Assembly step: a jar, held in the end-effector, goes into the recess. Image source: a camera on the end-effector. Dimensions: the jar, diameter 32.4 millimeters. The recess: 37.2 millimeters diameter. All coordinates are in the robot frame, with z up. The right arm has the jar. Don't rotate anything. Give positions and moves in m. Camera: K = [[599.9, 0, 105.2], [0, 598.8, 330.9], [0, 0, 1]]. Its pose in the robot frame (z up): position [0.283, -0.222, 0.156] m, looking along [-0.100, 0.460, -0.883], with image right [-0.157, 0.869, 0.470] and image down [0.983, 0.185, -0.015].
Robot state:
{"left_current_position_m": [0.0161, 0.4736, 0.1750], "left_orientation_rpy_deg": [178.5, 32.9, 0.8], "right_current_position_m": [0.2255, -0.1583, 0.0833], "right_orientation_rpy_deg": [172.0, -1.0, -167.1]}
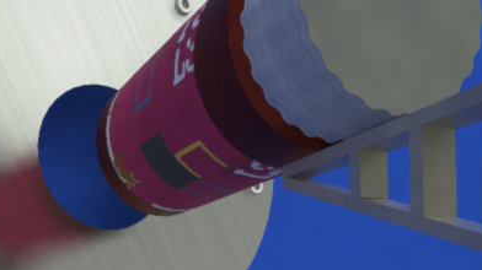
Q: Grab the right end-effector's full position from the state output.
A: [0.2255, -0.1583, 0.0833]
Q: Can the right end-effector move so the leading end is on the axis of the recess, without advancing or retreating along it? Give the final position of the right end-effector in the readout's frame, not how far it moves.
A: [0.2258, -0.1652, 0.0833]
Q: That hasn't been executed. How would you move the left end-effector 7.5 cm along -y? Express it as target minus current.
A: [0.0000, -0.0750, 0.0000]
